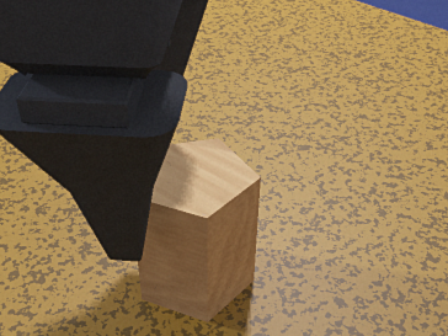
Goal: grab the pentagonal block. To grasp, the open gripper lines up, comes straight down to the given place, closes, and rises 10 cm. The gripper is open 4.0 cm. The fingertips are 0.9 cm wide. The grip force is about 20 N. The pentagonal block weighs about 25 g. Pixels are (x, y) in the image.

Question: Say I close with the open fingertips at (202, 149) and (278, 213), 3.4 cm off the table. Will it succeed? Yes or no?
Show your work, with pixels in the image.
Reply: Way in: clear.
The fingers overlap it by 1.0 cm from their tips.
Width at the pads: 2.5 cm
Once gripped, the pads press on it about 20° from head-on.
Weight: about 25 g
Center of mass: (193, 228), 1.6 cm horizontally from the middle of where it's gripped
The pads can hold that.
Answer: Yes
